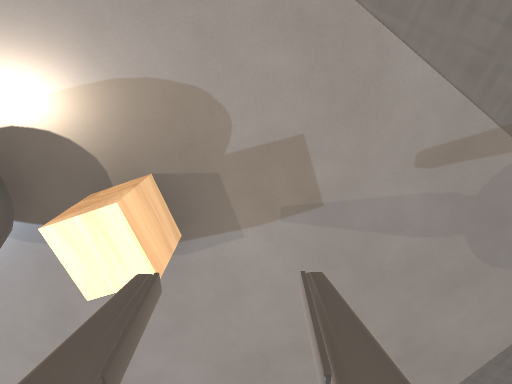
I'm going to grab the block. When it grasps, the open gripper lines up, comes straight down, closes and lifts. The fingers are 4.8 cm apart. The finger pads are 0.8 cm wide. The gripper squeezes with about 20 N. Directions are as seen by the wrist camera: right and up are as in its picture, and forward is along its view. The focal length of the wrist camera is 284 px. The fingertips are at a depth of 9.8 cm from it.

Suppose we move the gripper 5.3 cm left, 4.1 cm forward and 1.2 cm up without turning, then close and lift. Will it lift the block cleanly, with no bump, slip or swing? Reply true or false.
true

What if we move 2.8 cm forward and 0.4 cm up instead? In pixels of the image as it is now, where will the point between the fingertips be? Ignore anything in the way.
[236, 251]

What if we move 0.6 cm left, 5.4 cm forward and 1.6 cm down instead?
[228, 278]
